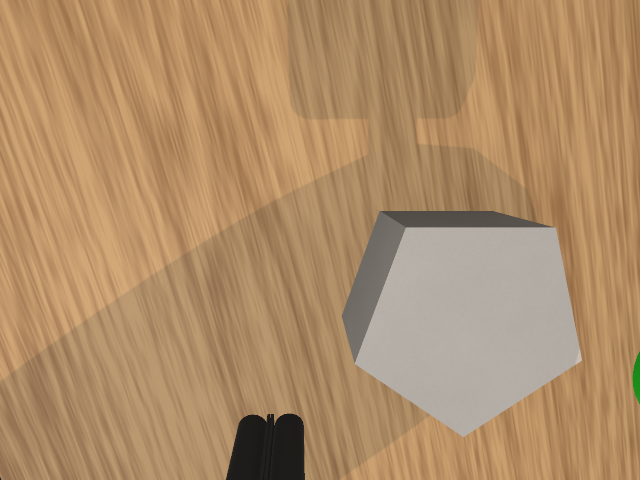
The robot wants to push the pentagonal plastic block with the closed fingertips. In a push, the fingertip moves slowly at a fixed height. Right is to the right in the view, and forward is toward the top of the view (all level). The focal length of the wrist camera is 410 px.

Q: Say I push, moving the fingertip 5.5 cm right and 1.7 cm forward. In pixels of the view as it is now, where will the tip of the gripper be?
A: (442, 380)

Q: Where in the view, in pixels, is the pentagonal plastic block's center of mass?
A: (449, 304)

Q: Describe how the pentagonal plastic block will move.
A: It slides, and turns counterclockwise by about 20° (seen from above).
